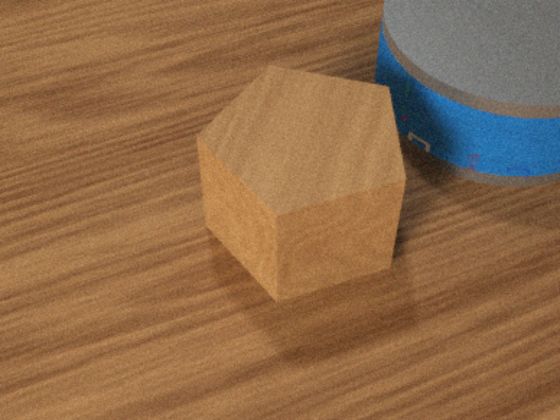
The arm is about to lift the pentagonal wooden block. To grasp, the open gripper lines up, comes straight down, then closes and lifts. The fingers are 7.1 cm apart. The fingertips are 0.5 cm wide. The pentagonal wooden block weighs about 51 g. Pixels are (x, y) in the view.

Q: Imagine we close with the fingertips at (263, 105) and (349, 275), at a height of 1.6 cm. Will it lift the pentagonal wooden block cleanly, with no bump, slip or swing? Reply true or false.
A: true
